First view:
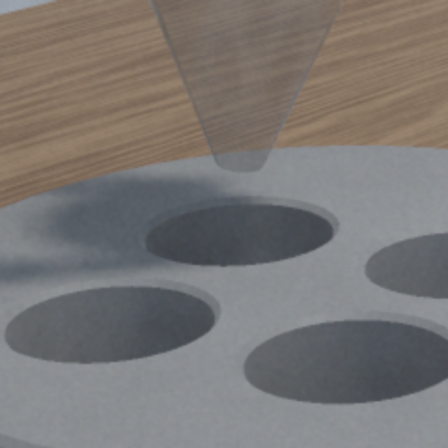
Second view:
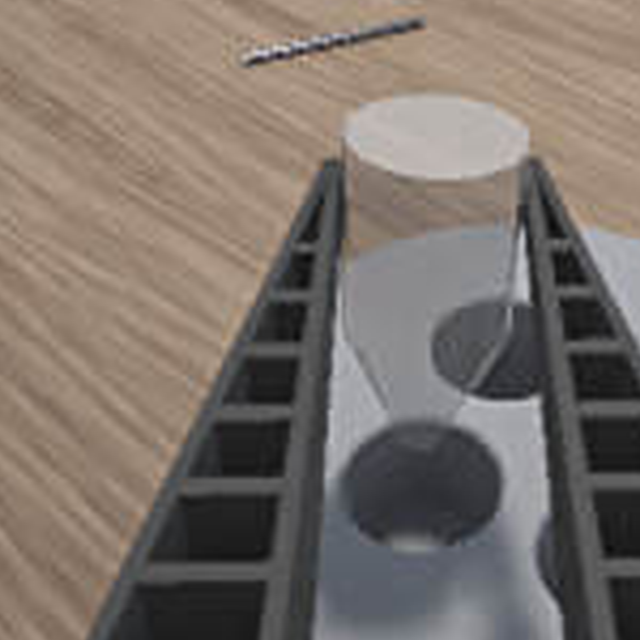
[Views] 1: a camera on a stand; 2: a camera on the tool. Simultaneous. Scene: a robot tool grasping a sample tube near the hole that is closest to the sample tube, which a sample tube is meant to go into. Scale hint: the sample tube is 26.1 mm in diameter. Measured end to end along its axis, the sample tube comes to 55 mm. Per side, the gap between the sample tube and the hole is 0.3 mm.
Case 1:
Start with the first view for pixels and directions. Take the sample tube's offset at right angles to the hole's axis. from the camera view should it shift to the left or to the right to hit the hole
to the left

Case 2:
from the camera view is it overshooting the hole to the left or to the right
to the right

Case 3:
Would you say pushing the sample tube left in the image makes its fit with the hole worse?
No

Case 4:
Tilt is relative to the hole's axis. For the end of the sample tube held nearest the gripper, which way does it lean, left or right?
right

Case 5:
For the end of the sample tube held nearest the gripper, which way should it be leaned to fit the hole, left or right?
left

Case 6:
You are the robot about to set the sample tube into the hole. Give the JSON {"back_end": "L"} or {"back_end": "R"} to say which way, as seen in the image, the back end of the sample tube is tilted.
{"back_end": "R"}

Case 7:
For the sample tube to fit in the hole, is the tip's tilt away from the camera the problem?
Yes

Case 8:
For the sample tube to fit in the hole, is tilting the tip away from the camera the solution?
No

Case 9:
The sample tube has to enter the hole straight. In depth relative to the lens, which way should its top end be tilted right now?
Away from the lens
